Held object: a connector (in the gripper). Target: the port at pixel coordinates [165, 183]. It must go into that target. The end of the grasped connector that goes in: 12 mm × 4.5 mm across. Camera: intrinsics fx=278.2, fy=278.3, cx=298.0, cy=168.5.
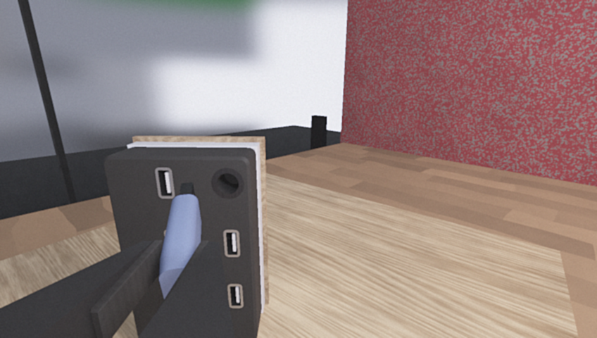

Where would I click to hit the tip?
[189, 195]
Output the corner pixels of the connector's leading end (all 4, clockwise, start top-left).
[180, 183], [193, 181], [196, 206], [185, 208]
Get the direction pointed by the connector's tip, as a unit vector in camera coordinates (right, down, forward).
[-0.27, -0.45, 0.85]
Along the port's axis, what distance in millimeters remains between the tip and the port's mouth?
16.1 mm
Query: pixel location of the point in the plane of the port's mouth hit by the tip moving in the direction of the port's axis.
[202, 182]
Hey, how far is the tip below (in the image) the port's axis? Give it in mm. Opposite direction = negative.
-0.6
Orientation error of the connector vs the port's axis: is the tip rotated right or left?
Left
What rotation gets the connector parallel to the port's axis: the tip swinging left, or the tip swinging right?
Right
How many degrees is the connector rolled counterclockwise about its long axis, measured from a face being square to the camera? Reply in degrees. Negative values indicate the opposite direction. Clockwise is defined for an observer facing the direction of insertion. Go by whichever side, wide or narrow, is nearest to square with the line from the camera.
13
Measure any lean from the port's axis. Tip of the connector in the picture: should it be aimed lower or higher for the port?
lower
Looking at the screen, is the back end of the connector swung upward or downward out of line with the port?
downward
